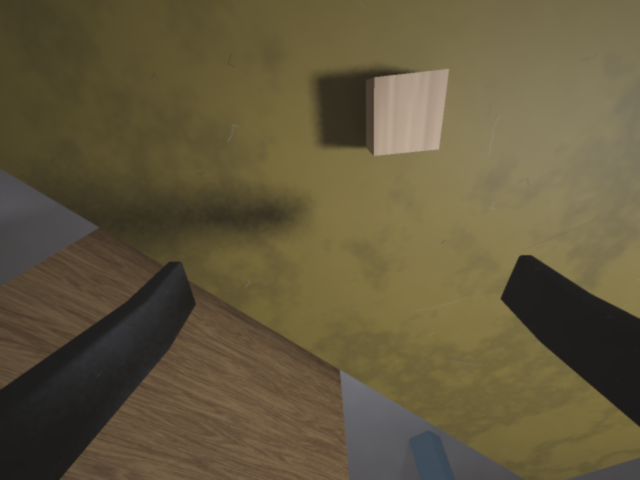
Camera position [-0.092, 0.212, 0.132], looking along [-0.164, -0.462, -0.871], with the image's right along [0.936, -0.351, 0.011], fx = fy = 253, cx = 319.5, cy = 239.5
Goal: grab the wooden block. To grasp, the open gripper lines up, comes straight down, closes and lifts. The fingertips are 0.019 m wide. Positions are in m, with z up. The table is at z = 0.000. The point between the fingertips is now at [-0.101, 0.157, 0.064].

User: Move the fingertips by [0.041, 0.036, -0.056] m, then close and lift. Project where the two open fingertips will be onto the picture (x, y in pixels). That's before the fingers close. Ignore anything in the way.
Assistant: [276, 117] and [522, 113]

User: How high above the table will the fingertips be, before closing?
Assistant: 0.008 m

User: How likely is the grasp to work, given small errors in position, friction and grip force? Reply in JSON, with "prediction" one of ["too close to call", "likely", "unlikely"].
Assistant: {"prediction": "likely"}

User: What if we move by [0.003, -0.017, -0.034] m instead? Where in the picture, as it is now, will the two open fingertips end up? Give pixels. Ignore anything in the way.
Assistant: [247, 263] and [470, 259]

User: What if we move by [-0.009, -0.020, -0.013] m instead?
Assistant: [211, 305] and [467, 301]

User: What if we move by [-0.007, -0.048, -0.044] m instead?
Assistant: [260, 299] and [446, 296]

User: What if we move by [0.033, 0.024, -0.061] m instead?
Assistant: [273, 147] and [497, 143]

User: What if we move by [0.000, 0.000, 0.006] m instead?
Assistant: [181, 295] and [520, 289]

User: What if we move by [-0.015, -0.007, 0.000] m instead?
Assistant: [165, 309] and [465, 304]

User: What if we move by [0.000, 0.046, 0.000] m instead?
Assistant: [85, 154] and [507, 147]
